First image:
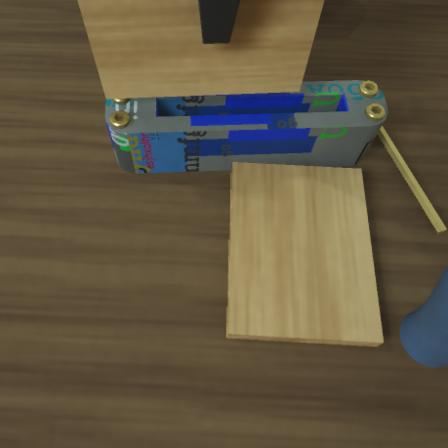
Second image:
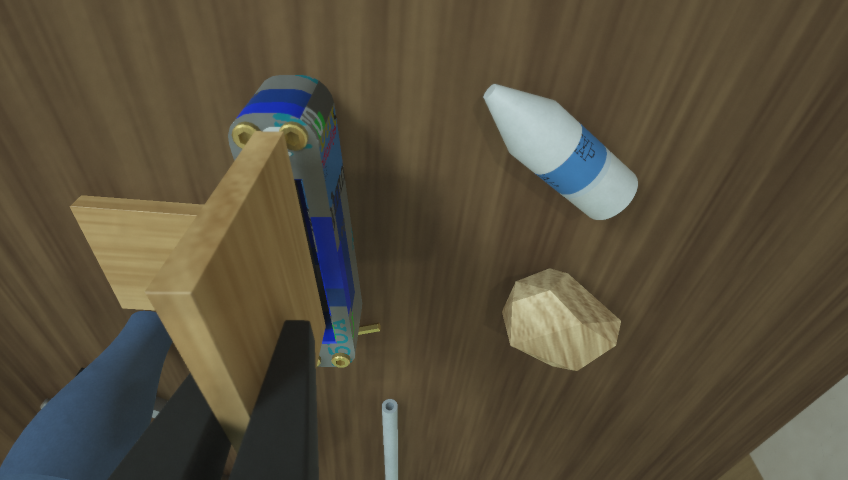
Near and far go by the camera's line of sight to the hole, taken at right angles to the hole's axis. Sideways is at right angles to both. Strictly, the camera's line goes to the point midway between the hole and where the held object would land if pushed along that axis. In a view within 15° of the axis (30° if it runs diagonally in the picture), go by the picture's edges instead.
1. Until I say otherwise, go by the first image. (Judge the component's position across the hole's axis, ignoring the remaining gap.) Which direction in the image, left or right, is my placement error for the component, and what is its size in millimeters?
Left, 17.8 mm
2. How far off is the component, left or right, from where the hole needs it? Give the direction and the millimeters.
17.8 mm left
